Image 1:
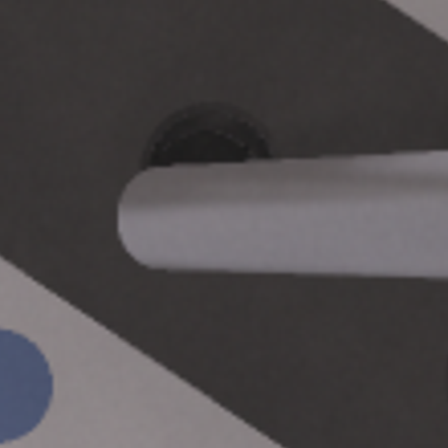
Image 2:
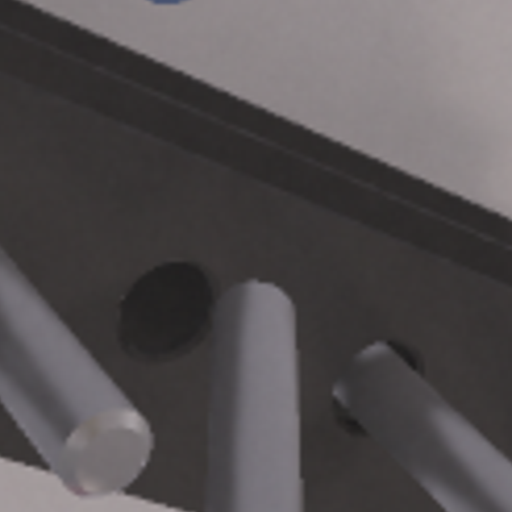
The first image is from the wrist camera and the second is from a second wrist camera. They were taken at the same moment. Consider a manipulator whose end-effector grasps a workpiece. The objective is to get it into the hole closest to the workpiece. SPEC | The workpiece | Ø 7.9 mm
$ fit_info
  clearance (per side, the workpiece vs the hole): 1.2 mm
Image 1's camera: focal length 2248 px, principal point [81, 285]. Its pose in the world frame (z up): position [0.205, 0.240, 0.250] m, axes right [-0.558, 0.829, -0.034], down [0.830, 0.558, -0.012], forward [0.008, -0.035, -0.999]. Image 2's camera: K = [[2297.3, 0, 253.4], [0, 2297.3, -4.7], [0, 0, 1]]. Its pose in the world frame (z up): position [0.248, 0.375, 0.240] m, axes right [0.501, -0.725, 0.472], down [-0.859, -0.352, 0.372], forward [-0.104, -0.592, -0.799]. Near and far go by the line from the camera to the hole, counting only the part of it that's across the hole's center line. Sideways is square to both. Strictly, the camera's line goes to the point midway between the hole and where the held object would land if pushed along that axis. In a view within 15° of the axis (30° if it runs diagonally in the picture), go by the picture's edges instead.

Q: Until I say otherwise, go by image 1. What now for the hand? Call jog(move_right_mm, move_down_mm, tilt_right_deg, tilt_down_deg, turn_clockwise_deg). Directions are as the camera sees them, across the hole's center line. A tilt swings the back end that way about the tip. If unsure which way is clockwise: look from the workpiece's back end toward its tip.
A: jog(4.4, -4.0, -28, -2, 0)
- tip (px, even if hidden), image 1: [157, 218]
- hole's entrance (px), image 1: [211, 173]
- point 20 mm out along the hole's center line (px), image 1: [218, 156]
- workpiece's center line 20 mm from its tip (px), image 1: [294, 216]
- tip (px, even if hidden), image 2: [253, 312]
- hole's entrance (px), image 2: [168, 312]
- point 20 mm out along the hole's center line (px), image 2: [265, 417]
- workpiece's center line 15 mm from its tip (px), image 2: [253, 399]
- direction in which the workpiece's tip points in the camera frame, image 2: [0.00, -0.39, 0.92]
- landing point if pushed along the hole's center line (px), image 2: [208, 266]
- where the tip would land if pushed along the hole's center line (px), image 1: [157, 223]
